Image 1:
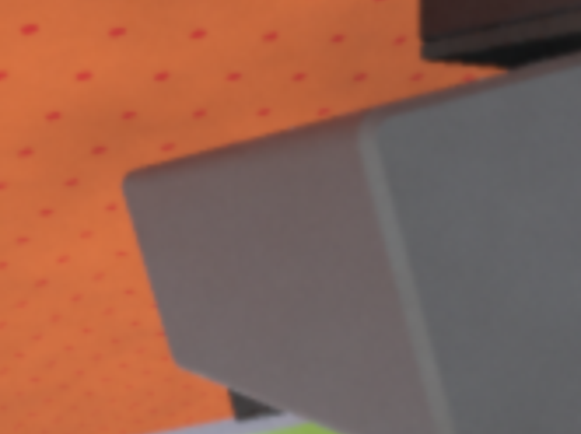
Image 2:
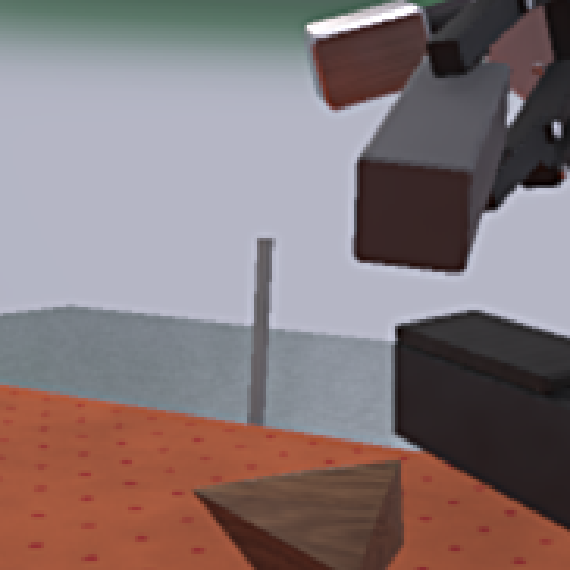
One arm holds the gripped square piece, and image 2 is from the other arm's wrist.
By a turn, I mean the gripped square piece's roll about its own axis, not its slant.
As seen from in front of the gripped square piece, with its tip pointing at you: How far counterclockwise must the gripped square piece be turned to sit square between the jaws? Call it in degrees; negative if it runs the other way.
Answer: 16
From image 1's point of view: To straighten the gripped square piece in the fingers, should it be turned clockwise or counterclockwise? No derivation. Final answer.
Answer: clockwise
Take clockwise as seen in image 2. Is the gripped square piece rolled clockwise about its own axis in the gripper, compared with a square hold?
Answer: yes
